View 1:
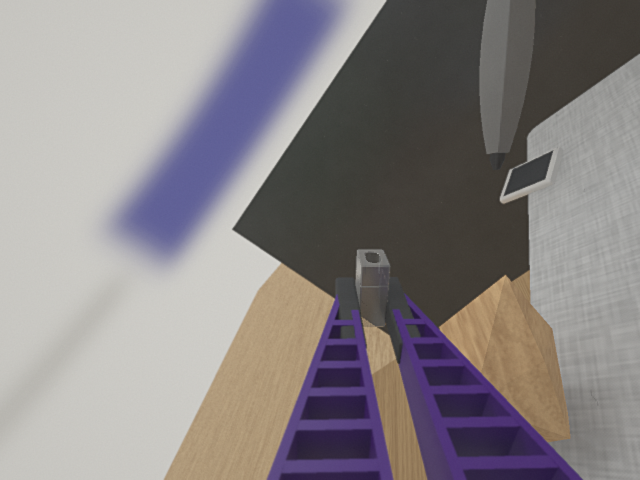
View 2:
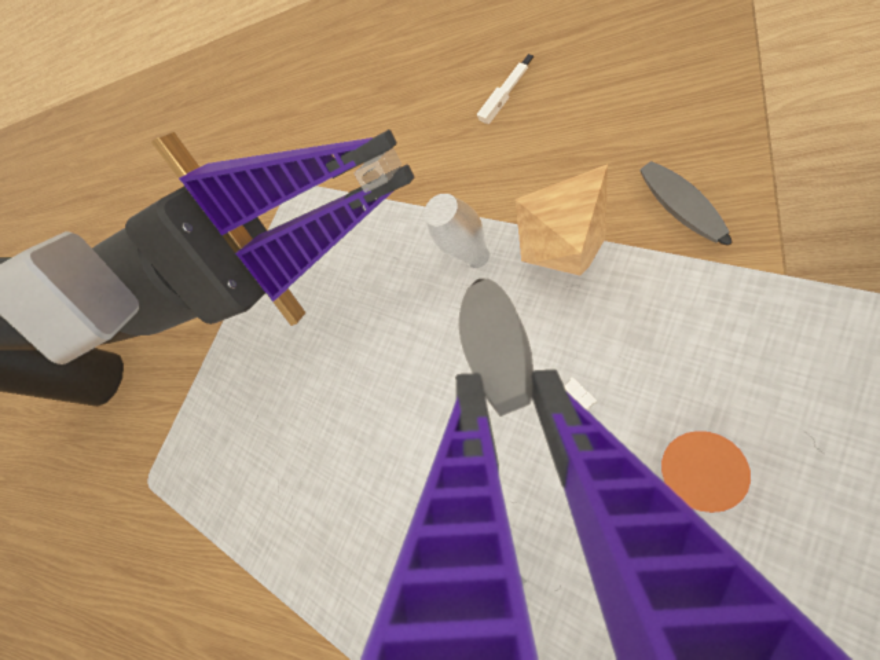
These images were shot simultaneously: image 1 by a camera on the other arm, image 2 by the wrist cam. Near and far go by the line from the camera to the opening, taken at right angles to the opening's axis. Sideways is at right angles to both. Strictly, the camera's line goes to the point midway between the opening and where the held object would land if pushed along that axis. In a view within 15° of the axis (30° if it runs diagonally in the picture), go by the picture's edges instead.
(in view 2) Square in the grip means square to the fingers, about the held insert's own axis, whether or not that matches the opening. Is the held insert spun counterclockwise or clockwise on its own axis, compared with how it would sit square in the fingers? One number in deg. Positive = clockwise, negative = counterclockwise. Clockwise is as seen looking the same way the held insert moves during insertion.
-25
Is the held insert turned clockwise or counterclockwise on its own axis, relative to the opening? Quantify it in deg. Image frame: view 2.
0°
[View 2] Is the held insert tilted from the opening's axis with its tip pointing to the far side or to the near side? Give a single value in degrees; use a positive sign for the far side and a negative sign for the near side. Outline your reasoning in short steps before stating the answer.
Tip at [478, 280]
50 mm back along its center line: [495, 344]
If it were straight, that would be at [459, 357]
The difference has a component of 26.0 px to the near side
At about 2.6 px/mm, that's 26.0 / 2.6 = 10.0 mm
Its back end leans asin(10.0 / 50) = 12° that way, so its tip points to the far side
Final answer: 12
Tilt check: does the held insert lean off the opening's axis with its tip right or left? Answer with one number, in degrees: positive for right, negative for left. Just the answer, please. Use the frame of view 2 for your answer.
-8
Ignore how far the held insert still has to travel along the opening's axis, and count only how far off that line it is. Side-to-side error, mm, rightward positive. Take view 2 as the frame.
58.1 mm
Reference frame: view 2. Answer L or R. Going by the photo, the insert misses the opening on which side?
R
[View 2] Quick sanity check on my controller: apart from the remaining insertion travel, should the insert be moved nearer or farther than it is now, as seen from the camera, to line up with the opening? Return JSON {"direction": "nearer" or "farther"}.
{"direction": "nearer"}
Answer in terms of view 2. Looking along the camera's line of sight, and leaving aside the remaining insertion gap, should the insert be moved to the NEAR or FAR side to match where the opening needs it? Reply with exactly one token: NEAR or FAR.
NEAR
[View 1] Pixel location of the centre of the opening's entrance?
[372, 257]
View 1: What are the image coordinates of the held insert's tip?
[496, 169]
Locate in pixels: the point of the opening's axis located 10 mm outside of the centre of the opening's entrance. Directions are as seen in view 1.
[374, 228]
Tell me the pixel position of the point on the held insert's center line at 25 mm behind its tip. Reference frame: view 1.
[501, 101]
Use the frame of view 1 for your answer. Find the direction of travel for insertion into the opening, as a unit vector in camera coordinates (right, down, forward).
[0.01, 0.92, 0.40]
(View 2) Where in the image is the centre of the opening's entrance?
[370, 177]
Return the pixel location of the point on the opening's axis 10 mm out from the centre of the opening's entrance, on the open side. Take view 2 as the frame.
[363, 185]
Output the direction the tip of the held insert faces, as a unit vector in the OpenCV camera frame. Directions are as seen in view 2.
[-0.03, -0.48, 0.88]
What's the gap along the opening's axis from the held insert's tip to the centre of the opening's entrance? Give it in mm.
22.2 mm
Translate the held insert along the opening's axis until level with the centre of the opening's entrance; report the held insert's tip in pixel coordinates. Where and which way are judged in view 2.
[484, 256]
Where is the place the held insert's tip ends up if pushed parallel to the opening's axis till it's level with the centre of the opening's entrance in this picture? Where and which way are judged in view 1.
[485, 224]
